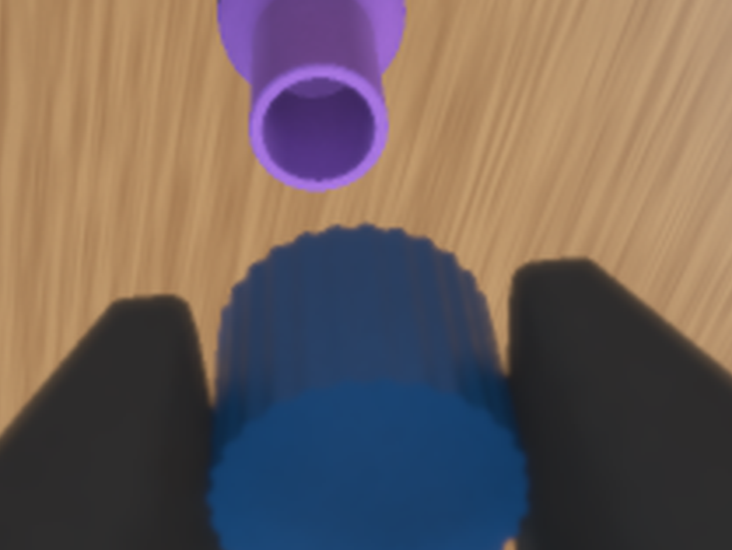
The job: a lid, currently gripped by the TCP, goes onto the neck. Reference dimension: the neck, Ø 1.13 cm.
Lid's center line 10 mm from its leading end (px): [363, 449]
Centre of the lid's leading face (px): [354, 340]
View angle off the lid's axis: 37°
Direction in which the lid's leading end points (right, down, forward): [-0.01, -0.63, 0.78]
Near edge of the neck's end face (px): [313, 65]
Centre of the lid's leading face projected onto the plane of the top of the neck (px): [336, 129]
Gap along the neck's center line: 28 mm
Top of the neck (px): [318, 130]
